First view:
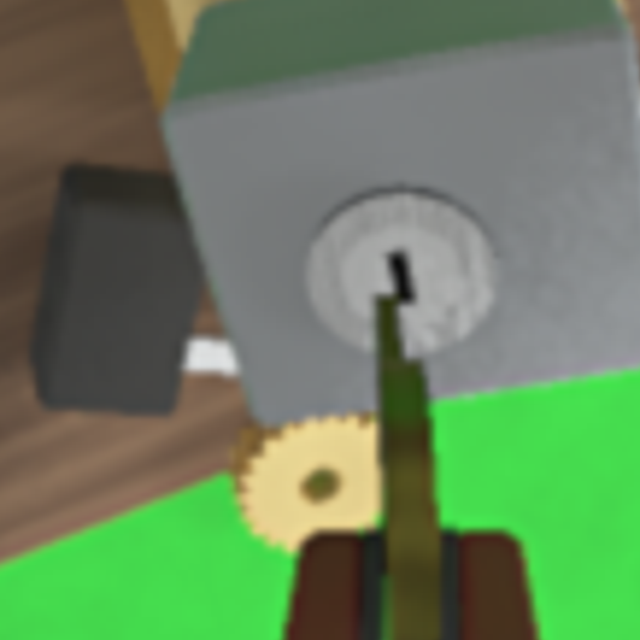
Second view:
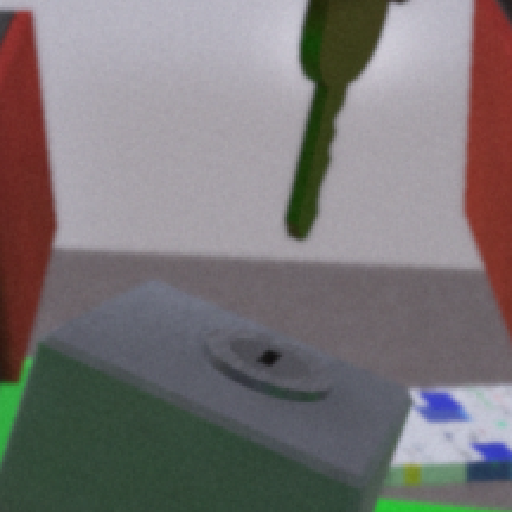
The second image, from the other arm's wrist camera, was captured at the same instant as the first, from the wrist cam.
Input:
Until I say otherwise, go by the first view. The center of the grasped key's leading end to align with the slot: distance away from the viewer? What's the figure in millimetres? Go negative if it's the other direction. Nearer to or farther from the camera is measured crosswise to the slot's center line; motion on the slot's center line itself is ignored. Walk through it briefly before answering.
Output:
The first view: tip at (384, 313), slot at (401, 277)
The second view: tip at (297, 237), slot at (269, 358)
Let g be the gap along the axis, d the offset away from the first view's camera, and s the offset to the right in the first view
s ≈ -1.7 mm
In the first view it looks 3.1 mm out along the axis: 0.53 g + 0.85 d + 0.01 s = 3.1
In the second view it looks 16.5 mm out along the axis: 0.94 g + 0.31 d + 0.11 s = 16.5
Solving: g = 20.8 mm, d = -9.3 mm
=> 9.3
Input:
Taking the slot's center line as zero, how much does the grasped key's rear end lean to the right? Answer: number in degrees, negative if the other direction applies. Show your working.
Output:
Tip at (384, 313)
30 mm back along its center line: (403, 498)
If it were straight, that would be at (385, 549)
The difference has a component of 19.3 px to the right
At about 14.4 px/mm, that's 19.3 / 14.4 = 1.3 mm
Its rear end leans asin(1.3 / 30) = 2° that way, so its tip points to the left
=> 2
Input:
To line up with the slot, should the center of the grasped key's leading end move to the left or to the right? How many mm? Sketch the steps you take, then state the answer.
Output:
Tip at (384, 313), slot at (401, 277)
Gap along the axis ≈ 20.8 mm
Pushed straight in, it lands at (384, 199)
Its miss has a component of 16.3 px to the left
Scale that way ≈ 9.72 px/mm
Offset = 16.3 / 9.72 = 1.7 mm
=> 1.7 mm right
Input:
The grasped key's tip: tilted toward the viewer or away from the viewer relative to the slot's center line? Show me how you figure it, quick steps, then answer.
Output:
Tip at (384, 313)
30 mm back along its center line: (403, 498)
If it were straight, that would be at (385, 549)
The difference has a component of 47.8 px toward the viewer
At about 10.56 px/mm, that's 47.8 / 10.56 = 4.5 mm
Its rear end leans asin(4.5 / 30) = 9° that way, so its tip points away from the viewer
=> away
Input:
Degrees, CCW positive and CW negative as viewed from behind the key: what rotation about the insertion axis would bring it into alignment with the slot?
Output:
10°
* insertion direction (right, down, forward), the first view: [-0.02, -0.56, 0.83]
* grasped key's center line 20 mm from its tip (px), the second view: (328, 98)
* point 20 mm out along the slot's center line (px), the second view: (312, 232)
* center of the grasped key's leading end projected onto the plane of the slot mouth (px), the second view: (250, 375)
